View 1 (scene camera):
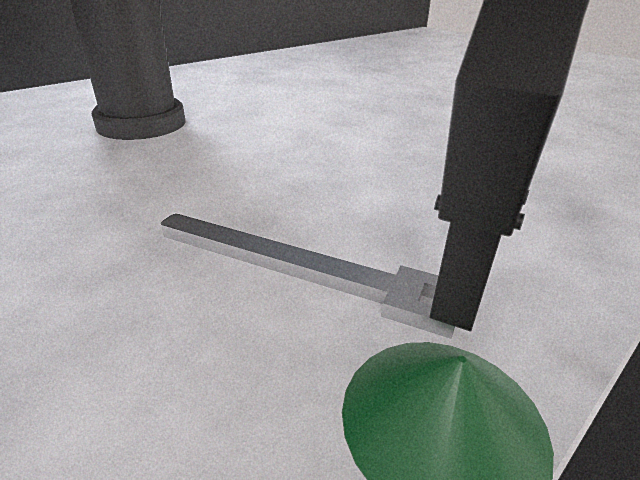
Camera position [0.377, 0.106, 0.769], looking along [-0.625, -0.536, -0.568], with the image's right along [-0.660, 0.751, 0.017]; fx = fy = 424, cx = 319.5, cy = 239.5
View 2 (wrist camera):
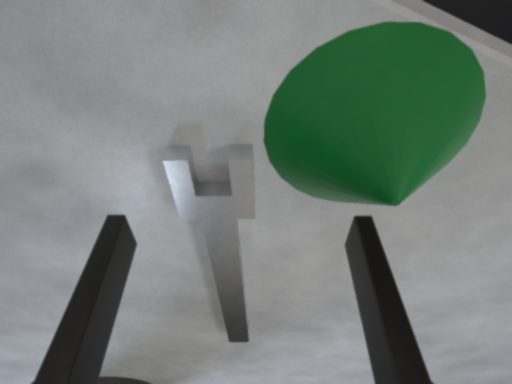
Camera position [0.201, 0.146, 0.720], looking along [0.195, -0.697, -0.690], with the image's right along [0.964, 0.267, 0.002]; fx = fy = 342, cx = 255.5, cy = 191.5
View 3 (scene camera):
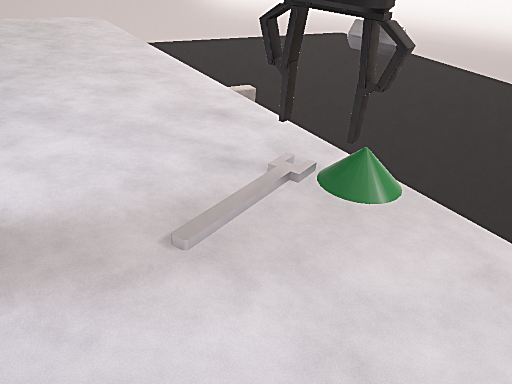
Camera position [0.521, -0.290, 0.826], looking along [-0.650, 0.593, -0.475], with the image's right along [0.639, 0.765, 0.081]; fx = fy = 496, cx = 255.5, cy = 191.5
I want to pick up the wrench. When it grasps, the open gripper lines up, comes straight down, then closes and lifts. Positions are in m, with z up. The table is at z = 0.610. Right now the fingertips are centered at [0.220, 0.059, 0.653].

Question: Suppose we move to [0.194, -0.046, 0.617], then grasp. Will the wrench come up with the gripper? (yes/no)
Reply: no

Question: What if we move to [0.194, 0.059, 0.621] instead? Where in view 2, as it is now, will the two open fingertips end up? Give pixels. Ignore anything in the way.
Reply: [82, 149] and [270, 150]

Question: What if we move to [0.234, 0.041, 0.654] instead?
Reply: [171, 267] and [362, 268]
